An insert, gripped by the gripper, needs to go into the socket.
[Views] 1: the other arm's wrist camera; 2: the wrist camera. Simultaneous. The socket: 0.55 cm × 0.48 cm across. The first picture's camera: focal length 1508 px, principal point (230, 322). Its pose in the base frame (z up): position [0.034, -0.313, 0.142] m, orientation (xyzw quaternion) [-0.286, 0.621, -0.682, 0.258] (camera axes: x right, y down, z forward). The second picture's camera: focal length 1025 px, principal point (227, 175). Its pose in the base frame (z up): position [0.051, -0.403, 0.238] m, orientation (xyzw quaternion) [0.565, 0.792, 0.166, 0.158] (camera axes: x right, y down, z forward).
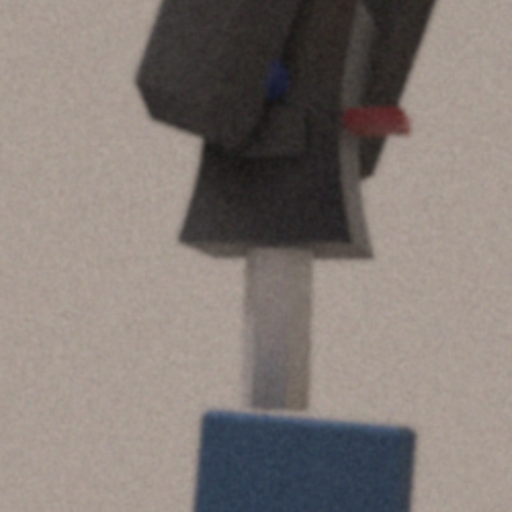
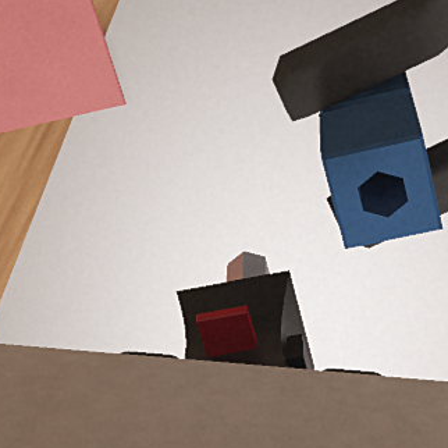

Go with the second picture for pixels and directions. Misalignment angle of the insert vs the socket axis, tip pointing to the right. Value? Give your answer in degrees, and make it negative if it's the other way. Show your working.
Tip at (248, 268)
10 mm back along its center line: (247, 323)
If it were straight, that would be at (244, 319)
The difference has a component of 2.6 px to the right
At about 10.09 px/mm, that's 2.6 / 10.09 = 0.3 mm
Its rear end leans asin(0.3 / 10) = 2° that way, so its tip points to the left
Answer: -2
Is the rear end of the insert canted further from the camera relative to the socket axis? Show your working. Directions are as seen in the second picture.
If it were straight, the insert would be seen about 30° from end-on
It's seen about 33° from end-on
Its rear end leans 33 - 30 = 3° further from the camera, so its tip points nearer to the camera
Answer: Yes
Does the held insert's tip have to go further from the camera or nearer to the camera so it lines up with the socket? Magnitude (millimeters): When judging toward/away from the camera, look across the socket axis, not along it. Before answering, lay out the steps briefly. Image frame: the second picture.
The second picture: tip at (248, 268), socket at (382, 194)
The first picture: tip at (274, 410), socket at (314, 418)
Let g be the gap along the axis, d the offset away from the second picture's camera, and s the offset to the right in the second picture
s ≈ -14.2 mm
In the second picture it looks 5.6 mm out along the axis: 0.45 g + 0.89 d + 0.13 s = 5.6
In the first picture it looks 0.3 mm out along the axis: 1.0 g = 0.3
Solving: g = 0.3 mm, d = 8.2 mm
Answer: Nearer, 8.2 mm
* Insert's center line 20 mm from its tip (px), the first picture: (283, 124)
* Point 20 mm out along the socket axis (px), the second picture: (399, 297)
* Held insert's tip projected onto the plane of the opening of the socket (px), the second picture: (249, 267)
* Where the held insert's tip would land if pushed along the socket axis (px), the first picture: (274, 414)
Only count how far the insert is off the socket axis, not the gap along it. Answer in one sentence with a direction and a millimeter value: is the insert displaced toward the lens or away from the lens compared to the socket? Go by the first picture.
It is displaced 16.3 mm away from the lens.
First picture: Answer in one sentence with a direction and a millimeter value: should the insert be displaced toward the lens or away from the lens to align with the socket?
It should be displaced 16.3 mm toward the lens.
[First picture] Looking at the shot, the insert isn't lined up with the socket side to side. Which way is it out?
Left
